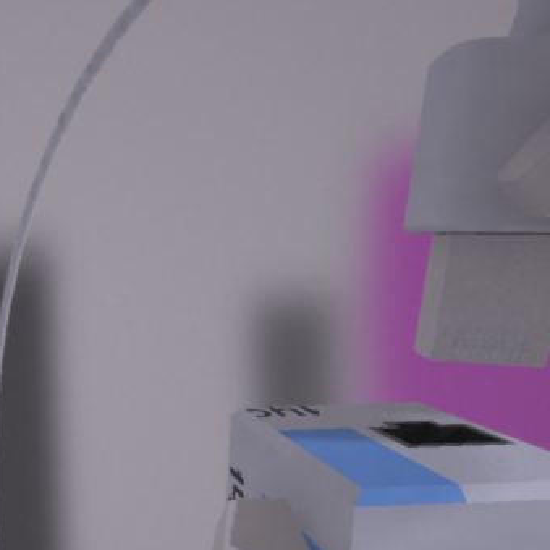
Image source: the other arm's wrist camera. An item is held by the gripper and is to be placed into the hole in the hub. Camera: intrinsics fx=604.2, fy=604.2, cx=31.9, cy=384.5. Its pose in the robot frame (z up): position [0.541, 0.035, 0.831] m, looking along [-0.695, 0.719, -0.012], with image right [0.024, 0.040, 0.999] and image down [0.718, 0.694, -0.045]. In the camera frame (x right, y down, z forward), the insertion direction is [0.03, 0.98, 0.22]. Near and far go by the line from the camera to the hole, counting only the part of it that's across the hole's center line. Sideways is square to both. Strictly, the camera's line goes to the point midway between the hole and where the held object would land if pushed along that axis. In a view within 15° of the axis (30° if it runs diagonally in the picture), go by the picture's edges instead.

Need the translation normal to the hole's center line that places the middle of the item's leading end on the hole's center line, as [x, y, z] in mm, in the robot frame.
[-3.4, 2.2, -0.5]
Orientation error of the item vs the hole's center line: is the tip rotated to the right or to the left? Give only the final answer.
left
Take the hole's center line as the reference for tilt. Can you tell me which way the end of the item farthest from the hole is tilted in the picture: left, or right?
Right
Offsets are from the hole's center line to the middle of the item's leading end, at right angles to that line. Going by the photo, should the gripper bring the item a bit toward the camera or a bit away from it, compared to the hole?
A bit away from the camera, 3 mm.
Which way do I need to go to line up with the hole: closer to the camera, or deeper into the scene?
Deeper into the scene.
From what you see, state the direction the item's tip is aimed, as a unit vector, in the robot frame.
[0.54, 0.84, -0.06]
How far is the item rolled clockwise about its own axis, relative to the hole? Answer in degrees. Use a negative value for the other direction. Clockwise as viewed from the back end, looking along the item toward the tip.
19
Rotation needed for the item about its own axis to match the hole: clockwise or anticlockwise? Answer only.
anticlockwise
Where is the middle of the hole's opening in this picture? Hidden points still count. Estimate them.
(437, 435)
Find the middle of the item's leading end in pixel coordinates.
(475, 359)
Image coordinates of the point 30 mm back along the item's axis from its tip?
(525, 93)
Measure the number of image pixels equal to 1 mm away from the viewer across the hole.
2.0
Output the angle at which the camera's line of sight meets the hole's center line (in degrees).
75°
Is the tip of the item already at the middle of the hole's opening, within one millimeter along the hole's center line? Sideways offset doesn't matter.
no
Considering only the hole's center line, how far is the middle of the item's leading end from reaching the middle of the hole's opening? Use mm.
11 mm
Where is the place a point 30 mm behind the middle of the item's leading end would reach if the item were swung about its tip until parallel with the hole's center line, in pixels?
(512, 94)
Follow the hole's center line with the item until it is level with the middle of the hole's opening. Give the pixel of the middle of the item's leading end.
(463, 445)
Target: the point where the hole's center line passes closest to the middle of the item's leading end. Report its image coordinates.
(448, 353)
